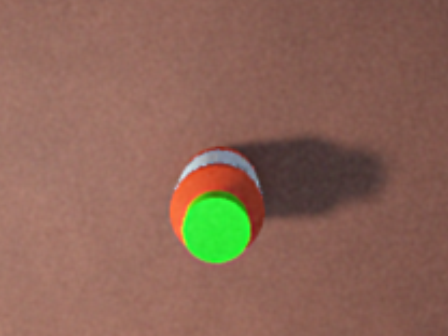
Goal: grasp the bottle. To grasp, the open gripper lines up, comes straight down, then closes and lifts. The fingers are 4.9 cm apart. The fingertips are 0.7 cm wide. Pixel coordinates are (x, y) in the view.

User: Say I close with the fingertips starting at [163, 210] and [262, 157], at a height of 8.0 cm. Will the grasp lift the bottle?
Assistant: No
